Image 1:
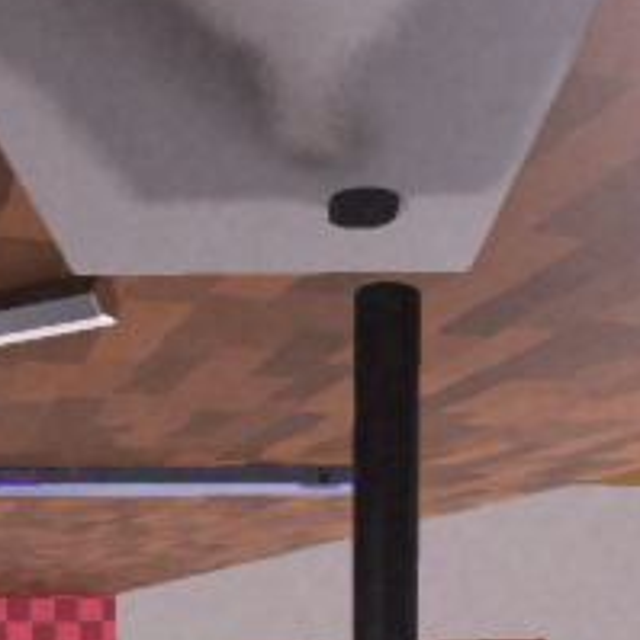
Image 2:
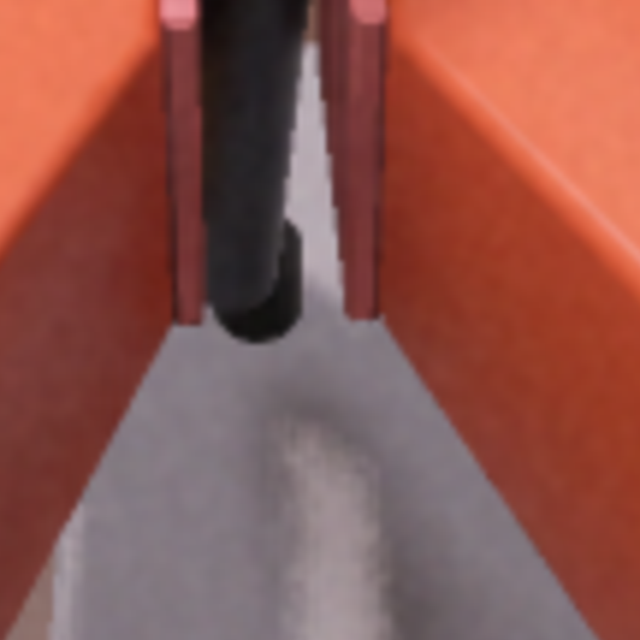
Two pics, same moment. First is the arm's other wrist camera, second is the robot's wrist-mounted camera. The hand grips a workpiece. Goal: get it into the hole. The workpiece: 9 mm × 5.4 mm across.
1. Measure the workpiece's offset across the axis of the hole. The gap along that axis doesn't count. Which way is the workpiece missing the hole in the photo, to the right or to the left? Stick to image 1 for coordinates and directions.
It's missing it to the right.

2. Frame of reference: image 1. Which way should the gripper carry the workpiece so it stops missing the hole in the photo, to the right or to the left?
It should carry it to the left.

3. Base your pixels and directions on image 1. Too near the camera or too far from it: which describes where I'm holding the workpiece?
Too near the camera.

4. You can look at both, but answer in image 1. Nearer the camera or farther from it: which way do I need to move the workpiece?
Farther from it.
